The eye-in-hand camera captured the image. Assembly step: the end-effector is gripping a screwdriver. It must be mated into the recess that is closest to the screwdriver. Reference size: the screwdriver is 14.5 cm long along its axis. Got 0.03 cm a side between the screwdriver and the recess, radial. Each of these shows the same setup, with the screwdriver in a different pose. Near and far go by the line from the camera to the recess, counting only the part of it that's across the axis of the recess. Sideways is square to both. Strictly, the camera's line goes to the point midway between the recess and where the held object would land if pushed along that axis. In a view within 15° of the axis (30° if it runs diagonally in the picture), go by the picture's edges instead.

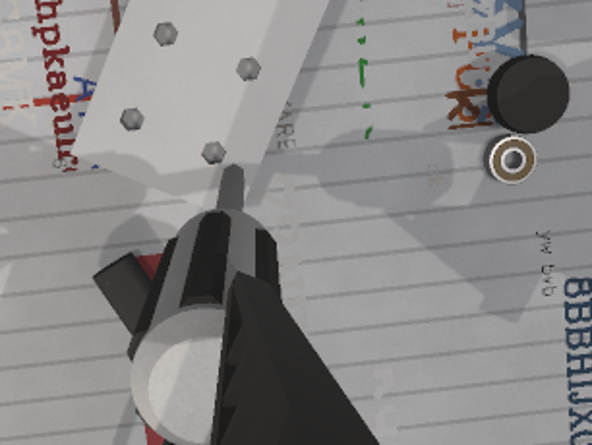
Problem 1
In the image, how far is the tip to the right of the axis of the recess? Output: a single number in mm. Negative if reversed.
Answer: +6
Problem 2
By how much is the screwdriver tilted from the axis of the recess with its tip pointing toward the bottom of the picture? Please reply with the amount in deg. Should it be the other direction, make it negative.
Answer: -4
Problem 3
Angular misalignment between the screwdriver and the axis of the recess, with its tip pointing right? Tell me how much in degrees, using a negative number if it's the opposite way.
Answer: +2

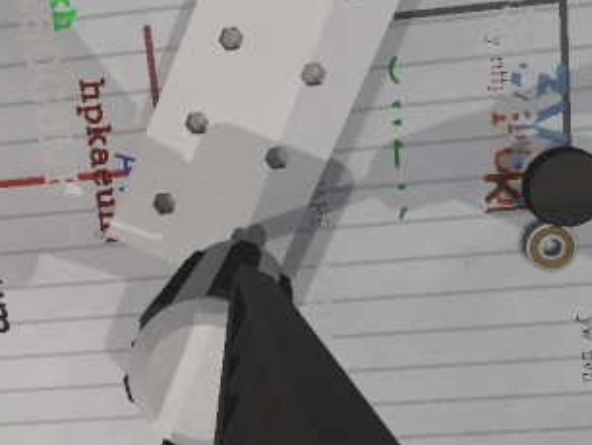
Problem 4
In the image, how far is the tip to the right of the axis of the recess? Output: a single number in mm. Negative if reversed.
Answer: +4
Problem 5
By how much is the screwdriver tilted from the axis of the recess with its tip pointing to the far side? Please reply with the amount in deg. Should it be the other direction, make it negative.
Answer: +6
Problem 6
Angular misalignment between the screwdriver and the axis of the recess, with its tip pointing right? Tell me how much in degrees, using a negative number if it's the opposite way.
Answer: 0

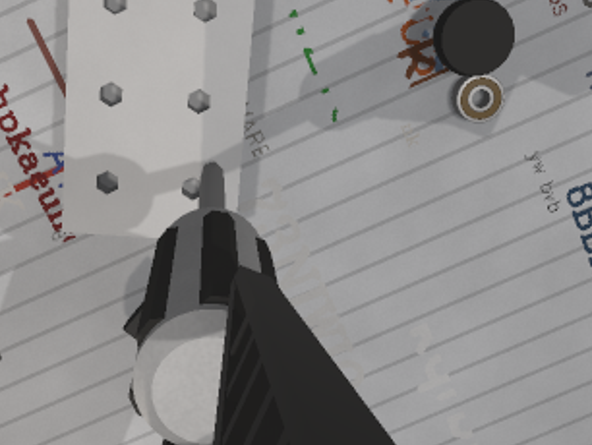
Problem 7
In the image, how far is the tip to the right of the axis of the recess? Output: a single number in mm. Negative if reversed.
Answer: +6
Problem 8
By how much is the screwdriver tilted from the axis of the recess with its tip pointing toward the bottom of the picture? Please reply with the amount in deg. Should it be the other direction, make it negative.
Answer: 0
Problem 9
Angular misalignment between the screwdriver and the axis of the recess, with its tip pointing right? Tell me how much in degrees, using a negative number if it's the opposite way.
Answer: 0

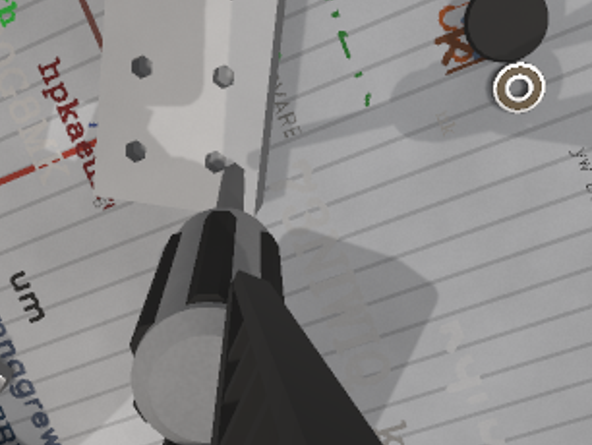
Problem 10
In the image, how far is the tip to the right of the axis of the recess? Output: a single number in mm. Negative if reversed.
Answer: +9
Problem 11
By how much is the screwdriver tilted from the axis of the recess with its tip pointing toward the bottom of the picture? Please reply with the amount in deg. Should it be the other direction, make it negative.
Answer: -1
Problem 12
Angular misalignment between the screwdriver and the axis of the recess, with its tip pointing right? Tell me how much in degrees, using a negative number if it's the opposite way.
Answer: -9

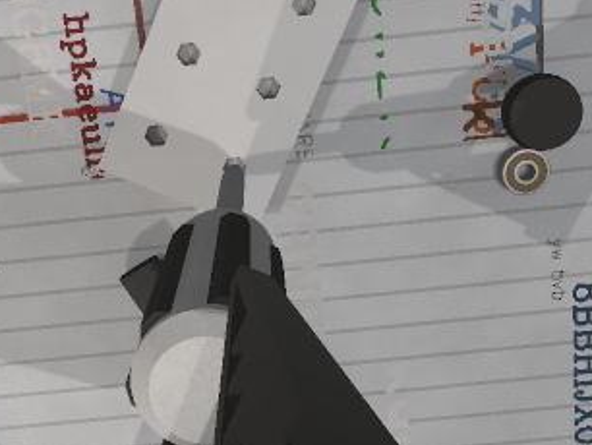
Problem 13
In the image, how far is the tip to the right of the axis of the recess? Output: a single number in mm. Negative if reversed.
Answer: 0
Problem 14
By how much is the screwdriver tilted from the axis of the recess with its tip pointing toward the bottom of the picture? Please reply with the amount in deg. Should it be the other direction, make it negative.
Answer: 0
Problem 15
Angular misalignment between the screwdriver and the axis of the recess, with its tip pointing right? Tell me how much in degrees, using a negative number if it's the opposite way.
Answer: 0

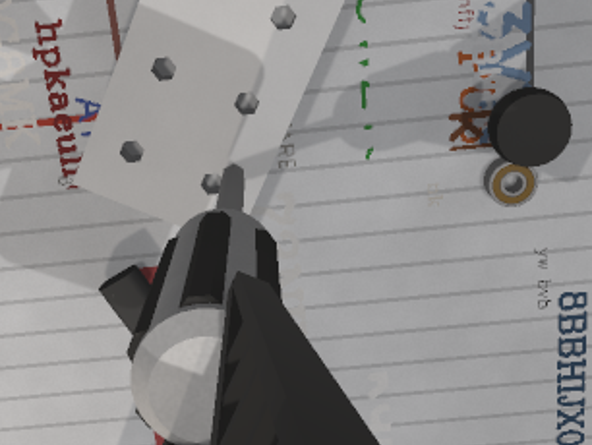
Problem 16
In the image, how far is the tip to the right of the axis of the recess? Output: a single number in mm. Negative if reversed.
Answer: +6
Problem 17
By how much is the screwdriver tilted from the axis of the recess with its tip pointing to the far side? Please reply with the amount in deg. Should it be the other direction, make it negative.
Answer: +4

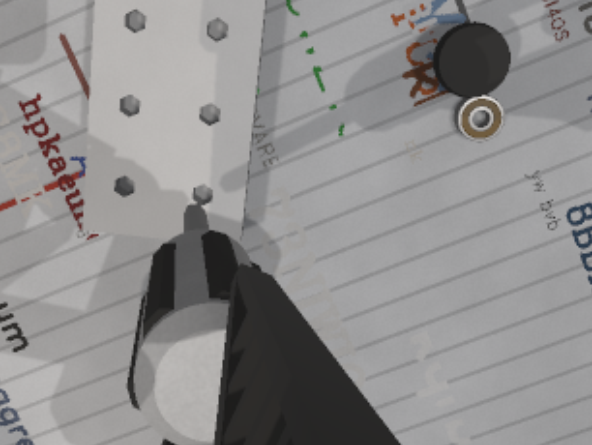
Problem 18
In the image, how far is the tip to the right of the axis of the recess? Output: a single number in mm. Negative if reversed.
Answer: 0
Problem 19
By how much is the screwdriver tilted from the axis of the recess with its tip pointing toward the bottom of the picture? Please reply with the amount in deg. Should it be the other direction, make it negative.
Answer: +5
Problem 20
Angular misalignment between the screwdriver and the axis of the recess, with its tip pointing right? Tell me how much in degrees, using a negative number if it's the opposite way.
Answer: -7

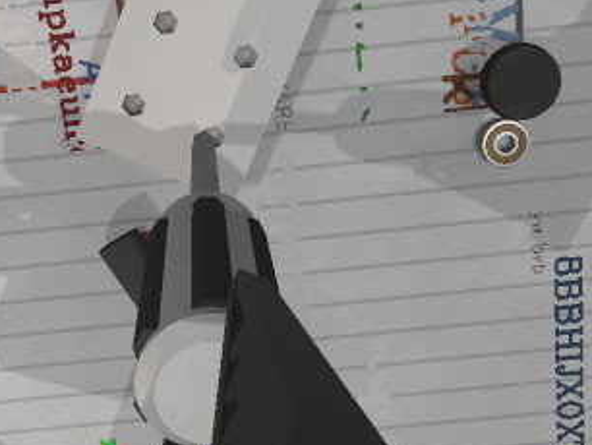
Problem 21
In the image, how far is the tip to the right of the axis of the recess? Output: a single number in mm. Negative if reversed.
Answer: -2
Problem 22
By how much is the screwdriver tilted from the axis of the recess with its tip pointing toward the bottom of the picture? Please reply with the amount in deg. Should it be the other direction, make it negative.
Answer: -4
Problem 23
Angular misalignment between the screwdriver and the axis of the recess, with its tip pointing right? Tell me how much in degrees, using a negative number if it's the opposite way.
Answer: -4
